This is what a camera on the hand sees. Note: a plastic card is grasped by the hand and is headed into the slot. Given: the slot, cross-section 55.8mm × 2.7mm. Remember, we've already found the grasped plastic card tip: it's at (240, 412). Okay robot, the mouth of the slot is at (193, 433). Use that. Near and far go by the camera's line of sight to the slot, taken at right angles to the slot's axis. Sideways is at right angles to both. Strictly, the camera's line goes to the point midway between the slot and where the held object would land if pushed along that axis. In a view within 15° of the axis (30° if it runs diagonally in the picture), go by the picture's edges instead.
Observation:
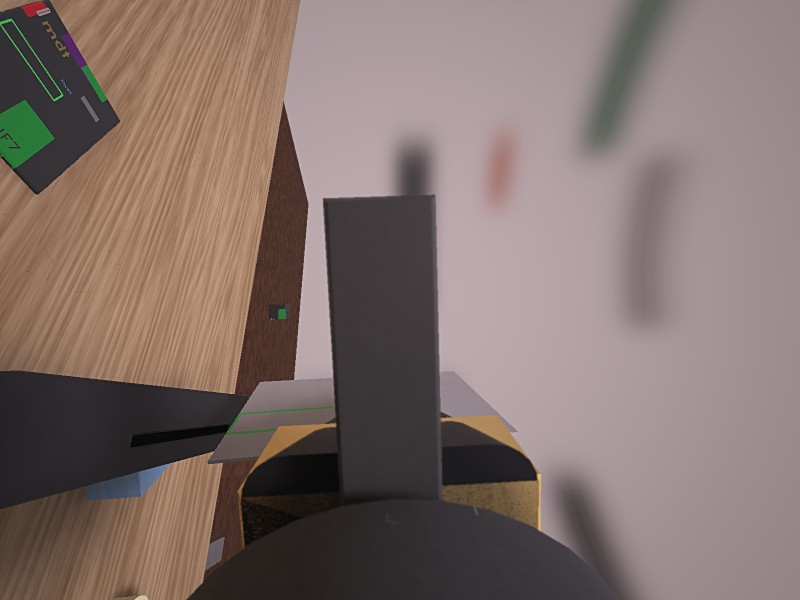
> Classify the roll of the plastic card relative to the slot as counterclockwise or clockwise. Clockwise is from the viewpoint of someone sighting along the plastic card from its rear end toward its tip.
counterclockwise
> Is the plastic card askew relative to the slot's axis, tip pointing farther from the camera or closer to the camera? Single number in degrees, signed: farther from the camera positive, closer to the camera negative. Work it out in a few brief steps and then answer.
If it were straight, the plastic card would be seen about 69° from end-on
It's seen about 75° from end-on
Its rear end leans 75 - 69 = 6° farther from the camera, so its tip points closer to the camera
=> -6
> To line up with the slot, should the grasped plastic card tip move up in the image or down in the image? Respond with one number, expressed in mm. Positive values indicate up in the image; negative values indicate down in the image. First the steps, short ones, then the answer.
Tip at (240, 412), slot at (193, 433)
Gap along the axis ≈ 14.2 mm
Pushed straight in, it lands at (195, 415)
Its miss has a component of 17.9 px up in the image
Scale that way ≈ 3.31 px/mm
Offset = 17.9 / 3.31 = 5.4 mm
=> -5.4
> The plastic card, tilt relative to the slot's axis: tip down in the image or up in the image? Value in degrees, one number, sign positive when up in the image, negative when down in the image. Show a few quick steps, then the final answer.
Tip at (240, 412)
50 mm back along its center line: (386, 402)
If it were straight, that would be at (387, 404)
The difference has a component of 2.1 px up in the image
At about 2.96 px/mm, that's 2.1 / 2.96 = 0.7 mm
Its rear end leans asin(0.7 / 50) = 1° that way, so its tip points down in the image
=> -1
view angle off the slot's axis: 64°
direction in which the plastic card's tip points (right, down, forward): [-0.99, 0.01, -0.17]
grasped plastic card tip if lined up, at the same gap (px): (238, 430)
